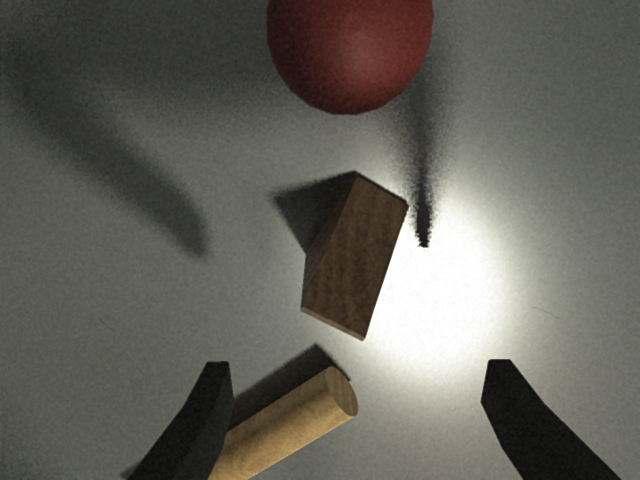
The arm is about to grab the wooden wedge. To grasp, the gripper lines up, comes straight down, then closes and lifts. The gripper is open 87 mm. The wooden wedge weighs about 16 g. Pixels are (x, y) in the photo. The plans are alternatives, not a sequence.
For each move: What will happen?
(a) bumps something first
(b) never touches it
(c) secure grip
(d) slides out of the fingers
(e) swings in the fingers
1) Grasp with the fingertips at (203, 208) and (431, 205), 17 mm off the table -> d
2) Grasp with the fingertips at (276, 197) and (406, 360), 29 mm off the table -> c
